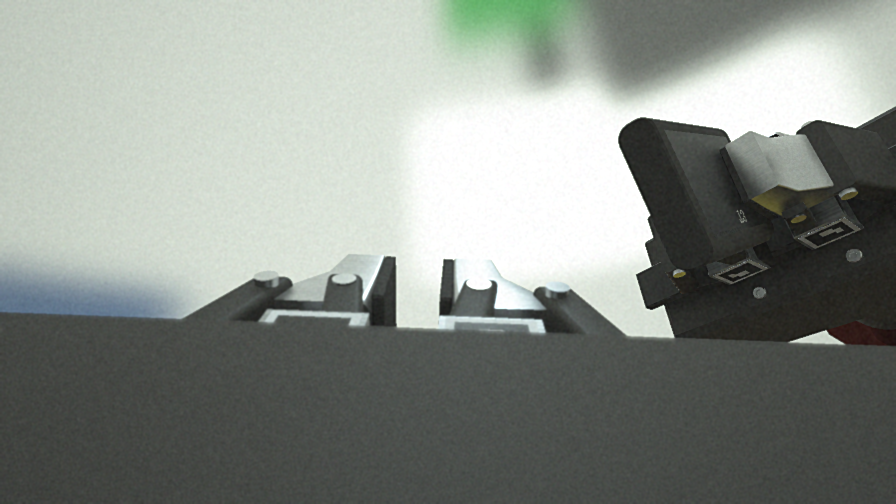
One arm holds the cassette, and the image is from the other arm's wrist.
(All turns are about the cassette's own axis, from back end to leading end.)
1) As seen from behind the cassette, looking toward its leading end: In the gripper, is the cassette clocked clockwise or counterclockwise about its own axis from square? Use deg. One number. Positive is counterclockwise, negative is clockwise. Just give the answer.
5.0

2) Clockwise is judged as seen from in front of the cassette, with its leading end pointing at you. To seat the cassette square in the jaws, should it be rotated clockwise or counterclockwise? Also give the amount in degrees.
Counterclockwise, 5.0 degrees

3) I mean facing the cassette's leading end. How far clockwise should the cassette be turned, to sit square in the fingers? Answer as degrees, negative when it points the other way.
-5.0

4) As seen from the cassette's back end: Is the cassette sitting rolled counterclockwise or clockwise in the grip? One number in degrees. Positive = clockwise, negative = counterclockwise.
-5.0
